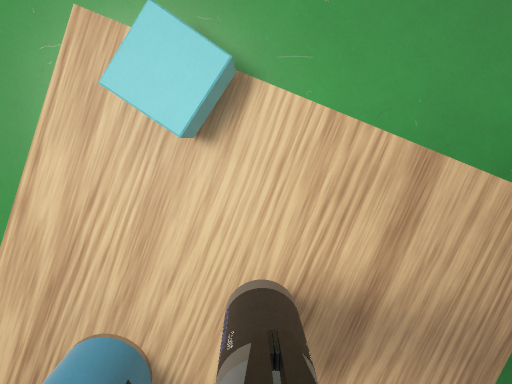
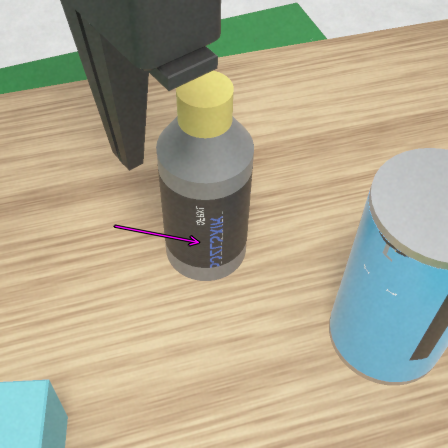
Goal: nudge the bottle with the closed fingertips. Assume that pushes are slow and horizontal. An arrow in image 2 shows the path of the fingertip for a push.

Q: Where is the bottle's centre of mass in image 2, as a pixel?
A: (205, 191)
